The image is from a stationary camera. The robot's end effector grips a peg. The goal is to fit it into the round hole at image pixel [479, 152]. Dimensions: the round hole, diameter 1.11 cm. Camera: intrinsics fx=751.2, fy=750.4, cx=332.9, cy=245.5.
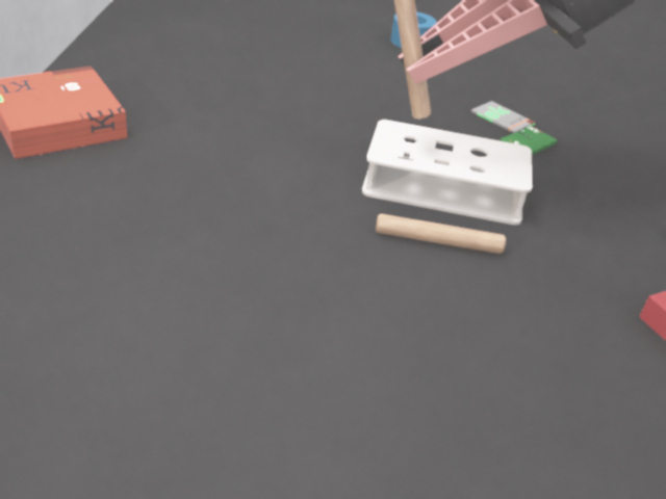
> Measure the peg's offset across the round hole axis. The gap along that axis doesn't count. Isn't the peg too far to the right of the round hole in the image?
No

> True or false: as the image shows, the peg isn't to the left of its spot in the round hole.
False

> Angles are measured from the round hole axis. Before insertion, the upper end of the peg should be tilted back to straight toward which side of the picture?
Right

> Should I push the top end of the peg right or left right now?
Right

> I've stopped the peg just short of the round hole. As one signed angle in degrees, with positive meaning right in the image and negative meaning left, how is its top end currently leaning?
-18°

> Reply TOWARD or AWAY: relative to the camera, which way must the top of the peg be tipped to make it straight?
TOWARD

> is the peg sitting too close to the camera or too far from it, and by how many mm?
too close to the camera, 16 mm
